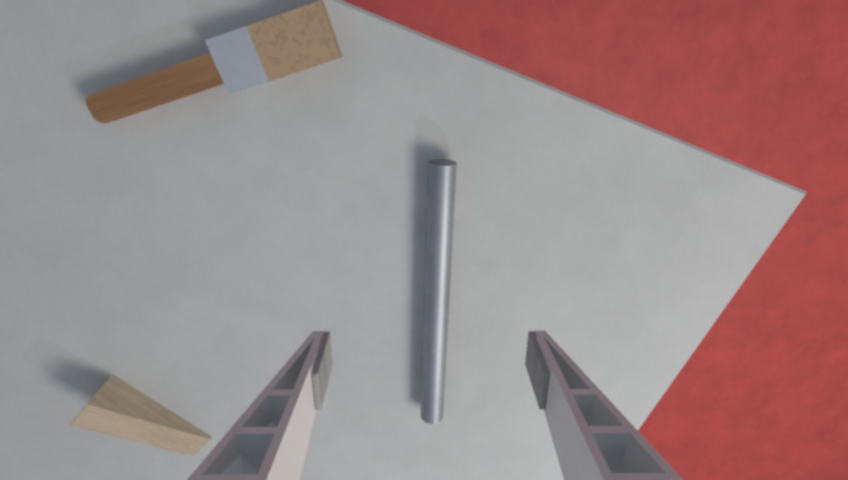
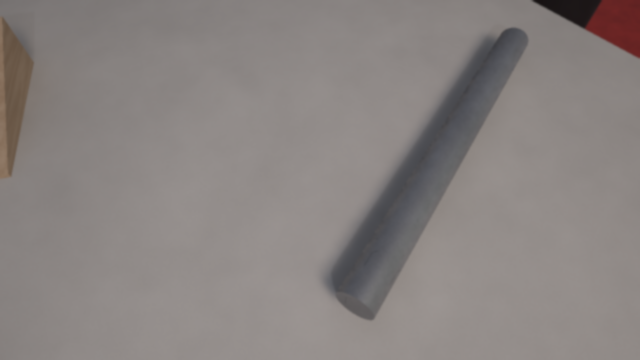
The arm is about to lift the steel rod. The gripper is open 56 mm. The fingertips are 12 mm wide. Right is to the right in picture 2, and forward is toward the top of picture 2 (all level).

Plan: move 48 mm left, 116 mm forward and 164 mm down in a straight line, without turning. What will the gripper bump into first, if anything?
Nothing
